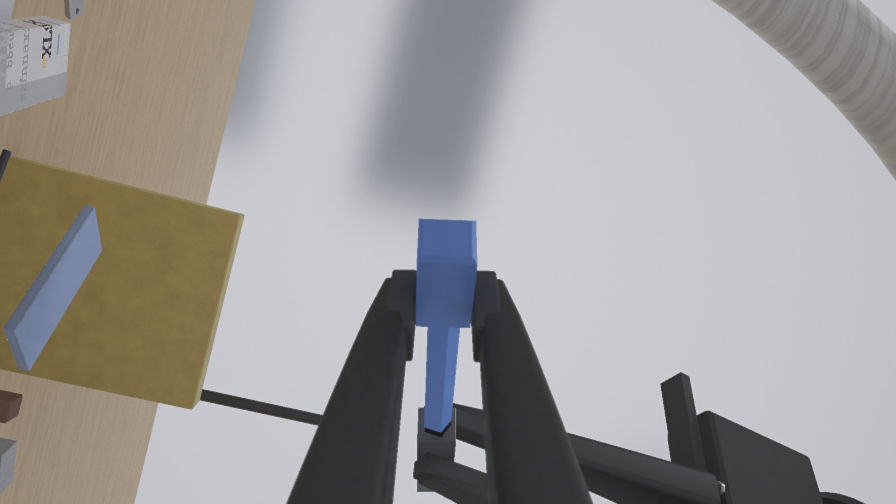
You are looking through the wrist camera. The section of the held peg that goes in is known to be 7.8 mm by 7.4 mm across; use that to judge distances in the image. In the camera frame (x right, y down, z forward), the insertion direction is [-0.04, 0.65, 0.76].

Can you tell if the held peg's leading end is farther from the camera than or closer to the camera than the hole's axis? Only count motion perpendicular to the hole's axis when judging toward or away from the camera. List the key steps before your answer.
Leading end at [436, 419], hole at [436, 423]
Gap along the axis ≈ 7.7 mm
Pushed straight in, it lands at [435, 431]
Its miss has a component of 7.9 px closer to the camera
Scale that way ≈ 3.28 px/mm
Offset = 7.9 / 3.28 = 2.4 mm
Final answer: Closer
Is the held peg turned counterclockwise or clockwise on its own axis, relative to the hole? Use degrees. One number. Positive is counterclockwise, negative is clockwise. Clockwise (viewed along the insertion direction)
0
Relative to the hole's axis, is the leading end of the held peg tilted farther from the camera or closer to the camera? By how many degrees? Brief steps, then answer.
If it were straight, the held peg would be seen about 26° from end-on
It's seen about 27° from end-on
Its back end leans 27 - 26 = 1° farther from the camera, so its leading end points closer to the camera
Final answer: Closer, 1 degree
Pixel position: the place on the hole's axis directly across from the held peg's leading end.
[437, 411]
